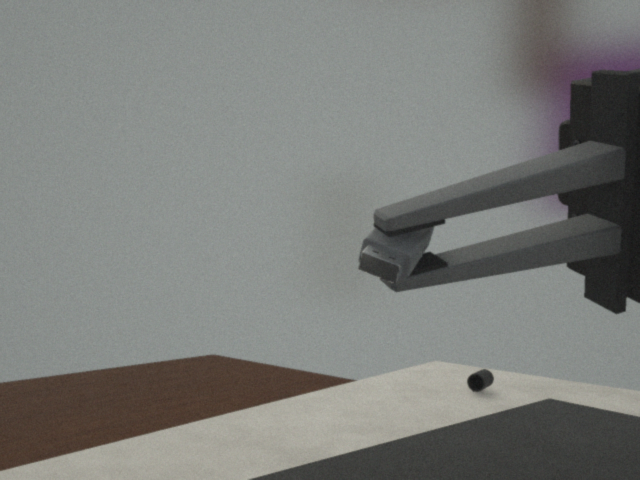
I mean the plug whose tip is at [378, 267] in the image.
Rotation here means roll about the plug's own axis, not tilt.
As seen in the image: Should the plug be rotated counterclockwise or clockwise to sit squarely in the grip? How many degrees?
Counterclockwise, 19°
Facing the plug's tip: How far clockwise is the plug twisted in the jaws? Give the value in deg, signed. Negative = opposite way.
19
